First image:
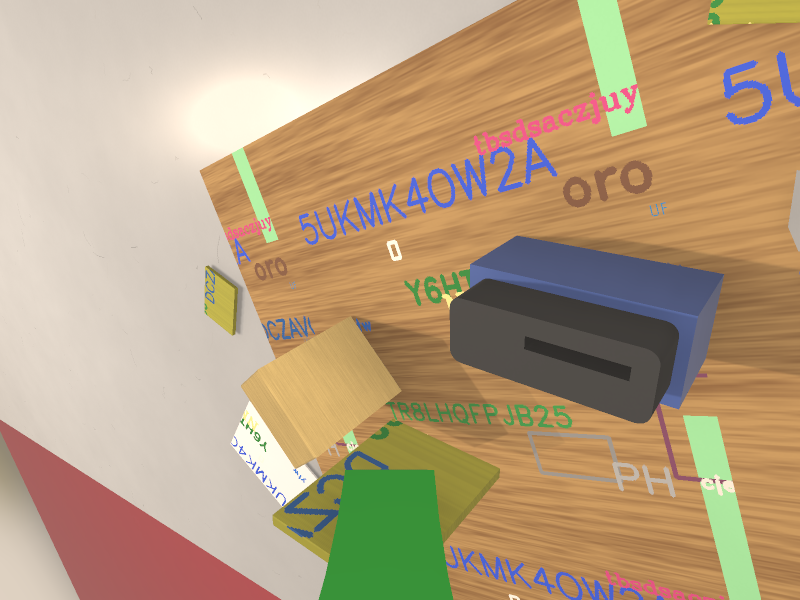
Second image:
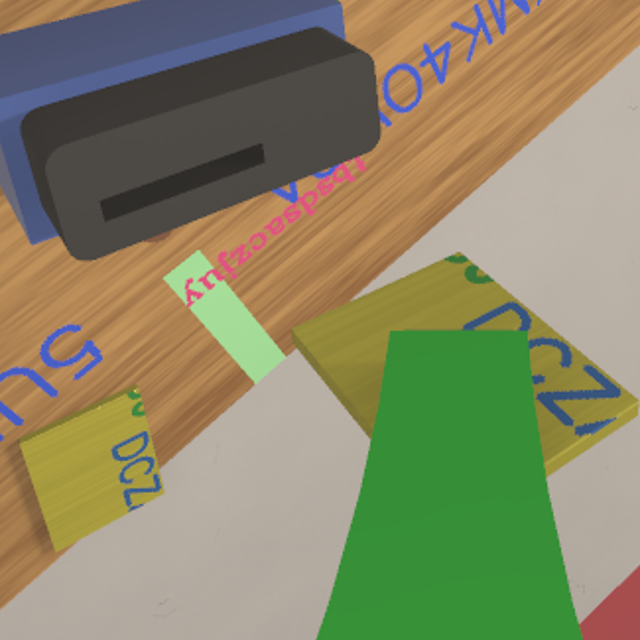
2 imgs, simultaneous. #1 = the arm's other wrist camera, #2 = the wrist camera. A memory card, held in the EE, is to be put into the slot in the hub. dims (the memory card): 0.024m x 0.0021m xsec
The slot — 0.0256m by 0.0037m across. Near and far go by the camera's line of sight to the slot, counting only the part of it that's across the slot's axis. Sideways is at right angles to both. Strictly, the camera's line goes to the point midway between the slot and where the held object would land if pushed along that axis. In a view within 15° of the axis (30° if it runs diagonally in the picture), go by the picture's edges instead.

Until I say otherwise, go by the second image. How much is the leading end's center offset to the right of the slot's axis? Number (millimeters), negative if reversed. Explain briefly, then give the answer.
Leading end at x=379, y=293, slot at x=187, y=180
Gap along the axis ≈ 42.8 mm
Pushed straight in, it lands at x=236, y=159
Its miss has a component of 50.3 px to the right
Scale that way ≈ 6.67 px/mm
Offset = 50.3 / 6.67 = 7.5 mm
Answer: 7.5

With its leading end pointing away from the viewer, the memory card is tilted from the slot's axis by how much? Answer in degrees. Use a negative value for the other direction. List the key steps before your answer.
If it were straight, the memory card would be seen about 46° from end-on
It's seen about 48° from end-on
Its rear end leans 48 - 46 = 2° away from the viewer, so its leading end points toward the viewer
Answer: -2

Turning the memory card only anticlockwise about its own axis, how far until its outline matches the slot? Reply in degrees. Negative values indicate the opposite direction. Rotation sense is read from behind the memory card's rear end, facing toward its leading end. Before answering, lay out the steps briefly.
Across its leading end, its midline runs from x=290, y=334 to x=458, y=257
Matched to the slot, that would run from x=291, y=337 to x=458, y=255
So it's rolled about 2° clockwise
Answer: 2
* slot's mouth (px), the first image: x=574, y=357
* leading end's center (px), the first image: x=443, y=445
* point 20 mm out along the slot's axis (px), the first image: x=537, y=399
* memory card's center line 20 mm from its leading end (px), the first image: x=377, y=509
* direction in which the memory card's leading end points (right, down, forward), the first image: [0.60, -0.34, 0.72]
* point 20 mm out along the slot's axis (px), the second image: x=240, y=239
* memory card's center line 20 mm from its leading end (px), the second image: x=478, y=391
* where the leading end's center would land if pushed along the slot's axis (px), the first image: x=541, y=349

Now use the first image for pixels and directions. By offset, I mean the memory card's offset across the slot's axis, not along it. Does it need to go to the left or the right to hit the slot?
right

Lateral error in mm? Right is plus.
-6.8 mm

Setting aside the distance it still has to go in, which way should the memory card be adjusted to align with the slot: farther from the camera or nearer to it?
Nearer

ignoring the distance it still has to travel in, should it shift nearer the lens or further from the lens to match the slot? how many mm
nearer the lens, 4.7 mm
